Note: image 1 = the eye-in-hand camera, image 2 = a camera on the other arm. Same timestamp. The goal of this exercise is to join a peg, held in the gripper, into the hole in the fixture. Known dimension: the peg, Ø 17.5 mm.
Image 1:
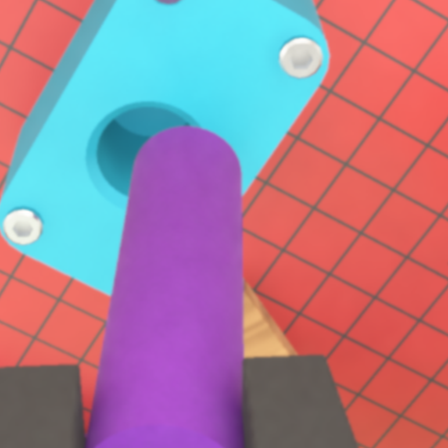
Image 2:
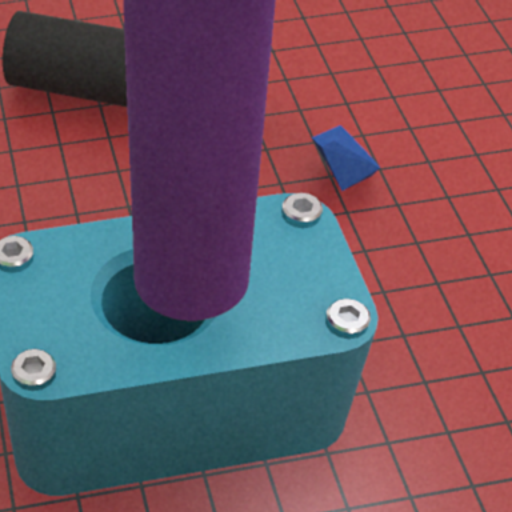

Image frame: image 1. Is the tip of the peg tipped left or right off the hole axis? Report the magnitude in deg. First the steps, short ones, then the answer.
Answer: Tip at [187, 175]
50 mm back along its center line: [172, 361]
If it were straight, that would be at [190, 361]
The difference has a component of 18.3 px left
At about 8.18 px/mm, that's 18.3 / 8.18 = 2.2 mm
Its tail end leans asin(2.2 / 50) = 3° that way, so its tip points right
=> right, 3 degrees

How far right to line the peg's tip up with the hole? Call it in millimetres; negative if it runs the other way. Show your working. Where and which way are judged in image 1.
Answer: Tip at [187, 175], hole at [148, 159]
Gap along the axis ≈ 8.6 mm
Pushed straight in, it lands at [186, 152]
Its miss has a component of 38.1 px right
Scale that way ≈ 5.97 px/mm
Offset = 38.1 / 5.97 = 6.4 mm
=> -6.4

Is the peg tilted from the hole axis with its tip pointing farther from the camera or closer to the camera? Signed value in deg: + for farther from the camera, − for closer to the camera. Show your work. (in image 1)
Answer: Tip at [187, 175]
50 mm back along its center line: [172, 361]
If it were straight, that would be at [190, 361]
The difference has a component of 0.4 px farther from the camera
At about 6.67 px/mm, that's 0.4 / 6.67 = 0.1 mm
Its tail end leans asin(0.1 / 50) = 0° that way
=> 0

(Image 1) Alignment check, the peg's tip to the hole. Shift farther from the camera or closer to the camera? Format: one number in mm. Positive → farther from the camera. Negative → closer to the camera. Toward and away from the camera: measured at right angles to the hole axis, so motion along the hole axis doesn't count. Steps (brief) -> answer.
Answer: Image 1: tip at [187, 175], hole at [148, 159]
Image 2: tip at [191, 277], hole at [155, 294]
Let g be the gap along the axis, d the offset away from image 1's camera, and s the offset to the right in image 1
s ≈ 6.4 mm
In image 1 it looks 2.3 mm out along the axis: 0.44 g + 0.9 d - 0.03 s = 2.3
In image 2 it looks 2.7 mm out along the axis: 0.65 g - 0.52 d - 0.56 s = 2.7
Solving: g = 8.5 mm, d = -1.4 mm
=> 1.4
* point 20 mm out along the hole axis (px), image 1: [145, 217]
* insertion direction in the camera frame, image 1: [0.03, -0.47, 0.88]
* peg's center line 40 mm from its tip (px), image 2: [197, 48]
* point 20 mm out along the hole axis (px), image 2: [158, 204]
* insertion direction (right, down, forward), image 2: [0.02, 0.58, 0.82]
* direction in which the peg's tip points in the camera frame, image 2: [0.05, 0.60, 0.80]
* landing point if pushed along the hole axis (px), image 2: [188, 312]

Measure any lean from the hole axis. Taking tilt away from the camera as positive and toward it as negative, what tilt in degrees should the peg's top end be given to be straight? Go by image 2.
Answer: -2°

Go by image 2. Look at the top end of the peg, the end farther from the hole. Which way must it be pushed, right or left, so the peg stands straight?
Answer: Right

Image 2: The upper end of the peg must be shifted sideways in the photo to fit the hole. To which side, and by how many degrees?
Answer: Right, 2°
